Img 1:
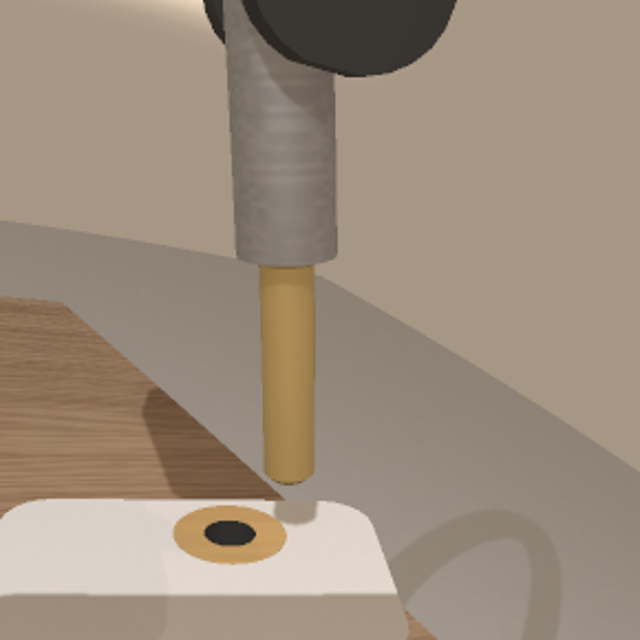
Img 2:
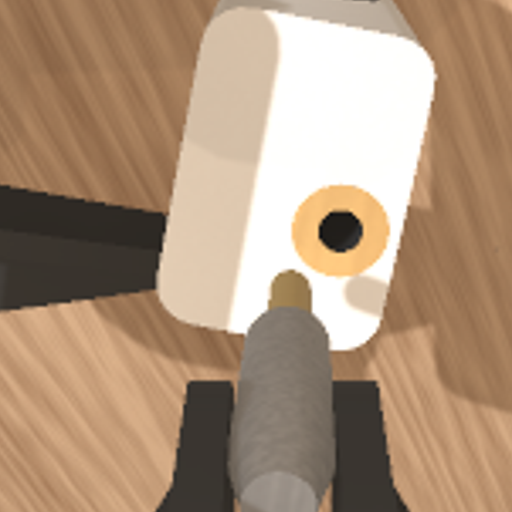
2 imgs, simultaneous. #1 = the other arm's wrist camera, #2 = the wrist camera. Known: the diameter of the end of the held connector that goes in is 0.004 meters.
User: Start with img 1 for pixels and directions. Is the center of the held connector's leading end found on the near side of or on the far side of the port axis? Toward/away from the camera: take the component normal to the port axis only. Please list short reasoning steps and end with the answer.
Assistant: Img 1: tip at (288, 476), port at (229, 533)
Img 2: tip at (290, 287), port at (340, 231)
Let g be the gap along the axis, d the offset away from img 1's camera, and s the offset to the right in img 1
s ≈ 4.7 mm
In img 1 it looks 4.7 mm out along the axis: 0.86 g + 0.51 d - 0.02 s = 4.7
In img 2 it looks -5.5 mm across the axis (right is positive): 0.91 d - 0.41 s = -5.5
Solving: g = 7.9 mm, d = -3.9 mm
Answer: Near side
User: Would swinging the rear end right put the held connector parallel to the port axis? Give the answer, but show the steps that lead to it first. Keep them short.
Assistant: Tip at (288, 476)
30 mm back along its center line: (281, 86)
If it were straight, that would be at (309, 86)
The difference has a component of 28.6 px left
At about 14.77 px/mm, that's 28.6 / 14.77 = 1.9 mm
Its rear end leans asin(1.9 / 30) = 4° that way, so its tip points right
Answer: Yes
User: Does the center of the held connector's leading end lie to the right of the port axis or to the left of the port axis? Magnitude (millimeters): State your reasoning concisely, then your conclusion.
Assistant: Tip at (288, 476), port at (229, 533)
Gap along the axis ≈ 7.9 mm
Pushed straight in, it lands at (282, 560)
Its miss has a component of 54.2 px right
Scale that way ≈ 11.55 px/mm
Offset = 54.2 / 11.55 = 4.7 mm
Answer: Right, 4.7 mm
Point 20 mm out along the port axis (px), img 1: (237, 313)
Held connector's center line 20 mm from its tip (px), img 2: (286, 354)
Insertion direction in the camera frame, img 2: [-0.01, -0.16, 0.99]
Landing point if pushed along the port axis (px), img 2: (290, 261)
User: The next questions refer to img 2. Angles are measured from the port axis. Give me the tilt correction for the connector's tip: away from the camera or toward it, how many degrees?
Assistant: Toward the camera, 4°
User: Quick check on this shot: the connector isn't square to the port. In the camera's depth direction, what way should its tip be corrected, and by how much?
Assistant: Toward the camera, 4°
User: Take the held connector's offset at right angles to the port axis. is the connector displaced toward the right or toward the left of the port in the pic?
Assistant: toward the left
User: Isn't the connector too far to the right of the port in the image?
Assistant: No
